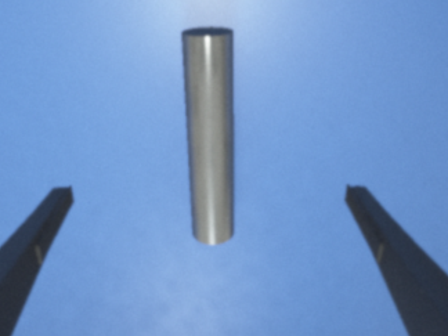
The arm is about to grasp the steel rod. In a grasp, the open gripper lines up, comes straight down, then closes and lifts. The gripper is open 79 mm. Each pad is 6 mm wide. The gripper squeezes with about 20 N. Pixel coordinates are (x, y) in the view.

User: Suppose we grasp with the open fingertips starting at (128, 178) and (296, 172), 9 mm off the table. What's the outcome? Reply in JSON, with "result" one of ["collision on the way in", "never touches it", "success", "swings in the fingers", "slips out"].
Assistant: {"result": "success"}
